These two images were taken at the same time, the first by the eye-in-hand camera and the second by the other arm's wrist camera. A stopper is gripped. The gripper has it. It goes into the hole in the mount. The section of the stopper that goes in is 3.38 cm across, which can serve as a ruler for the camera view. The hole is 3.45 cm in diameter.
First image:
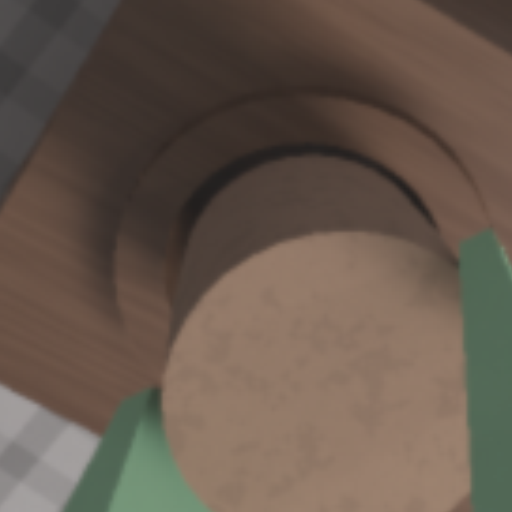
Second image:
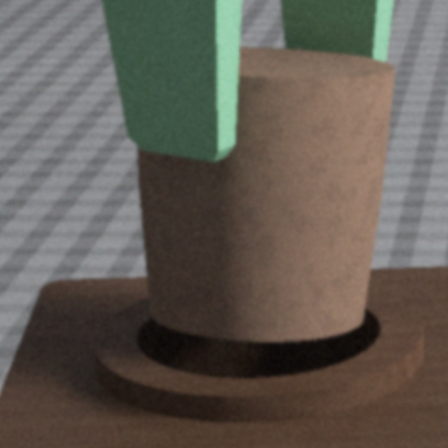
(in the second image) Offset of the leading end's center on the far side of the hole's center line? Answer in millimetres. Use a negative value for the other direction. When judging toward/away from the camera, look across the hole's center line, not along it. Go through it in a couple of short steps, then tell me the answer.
The second image: leading end at (256, 313), hole at (259, 331)
The first image: leading end at (308, 273), hole at (305, 274)
Let g be the gap along the axis, d the offset away from the second image's camera, and s the offset to the right in the second image
s ≈ -0.2 mm
In the second image it looks 2.5 mm out along the axis: 0.93 g + 0.36 d = 2.5
In the first image it looks -0.1 mm out along the axis: 0.41 g - 0.83 d + 0.37 s = -0.1
Solving: g = 2.2 mm, d = 1.1 mm
=> +1.1
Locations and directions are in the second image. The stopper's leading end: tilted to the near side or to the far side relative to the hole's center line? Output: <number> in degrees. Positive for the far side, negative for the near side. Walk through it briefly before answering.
If it were straight, the stopper would be seen about 69° from end-on
It's seen about 76° from end-on
Its tail end leans 76 - 69 = 7° to the far side, so its leading end points to the near side
=> -7
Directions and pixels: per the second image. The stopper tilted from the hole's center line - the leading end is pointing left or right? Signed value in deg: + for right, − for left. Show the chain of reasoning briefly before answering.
Leading end at (256, 313)
30 mm back along its center line: (263, 102)
If it were straight, that would be at (245, 107)
The difference has a component of 17.9 px right
At about 7.34 px/mm, that's 17.9 / 7.34 = 2.4 mm
Its tail end leans asin(2.4 / 30) = 5° that way, so its leading end points left
=> -5
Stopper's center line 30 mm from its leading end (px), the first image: (334, 374)
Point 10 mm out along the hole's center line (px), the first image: (302, 309)
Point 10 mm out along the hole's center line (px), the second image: (255, 264)
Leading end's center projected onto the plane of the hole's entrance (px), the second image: (257, 328)
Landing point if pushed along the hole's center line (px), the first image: (309, 266)
